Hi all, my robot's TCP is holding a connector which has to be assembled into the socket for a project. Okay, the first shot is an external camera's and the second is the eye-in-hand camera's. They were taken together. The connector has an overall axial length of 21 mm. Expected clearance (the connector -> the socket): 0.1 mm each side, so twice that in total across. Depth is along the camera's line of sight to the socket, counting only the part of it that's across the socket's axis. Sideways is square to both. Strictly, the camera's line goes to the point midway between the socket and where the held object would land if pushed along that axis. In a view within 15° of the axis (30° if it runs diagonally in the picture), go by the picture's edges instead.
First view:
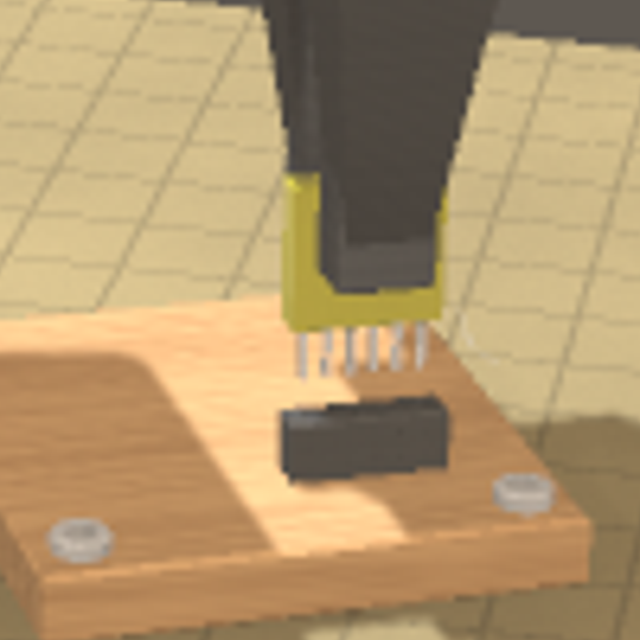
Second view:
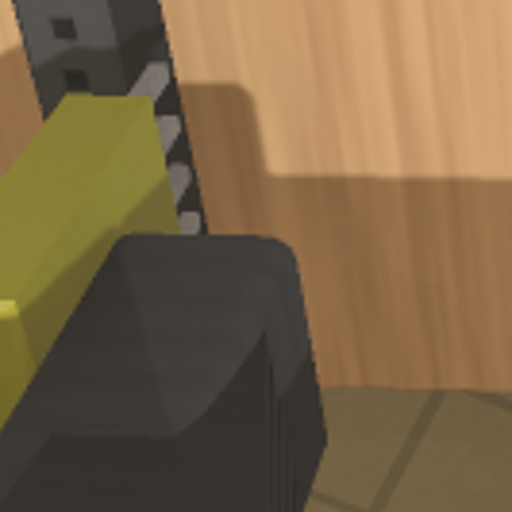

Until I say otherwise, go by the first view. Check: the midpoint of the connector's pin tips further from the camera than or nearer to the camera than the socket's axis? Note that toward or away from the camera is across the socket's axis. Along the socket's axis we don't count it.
further
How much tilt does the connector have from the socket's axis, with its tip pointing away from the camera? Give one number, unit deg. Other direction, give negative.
0
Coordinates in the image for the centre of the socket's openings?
(365, 408)
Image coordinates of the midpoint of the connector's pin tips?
(361, 372)
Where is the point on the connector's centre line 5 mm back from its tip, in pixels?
(362, 327)
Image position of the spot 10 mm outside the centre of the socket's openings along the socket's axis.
(368, 318)
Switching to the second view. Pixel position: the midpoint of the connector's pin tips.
(186, 195)
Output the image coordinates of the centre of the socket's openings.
(94, 155)
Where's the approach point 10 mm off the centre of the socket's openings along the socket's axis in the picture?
(17, 267)
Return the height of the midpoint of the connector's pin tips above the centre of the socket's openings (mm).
1.8
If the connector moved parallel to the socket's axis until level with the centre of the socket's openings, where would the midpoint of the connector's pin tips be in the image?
(197, 176)
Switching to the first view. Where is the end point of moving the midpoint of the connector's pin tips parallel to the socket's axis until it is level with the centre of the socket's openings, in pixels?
(360, 388)
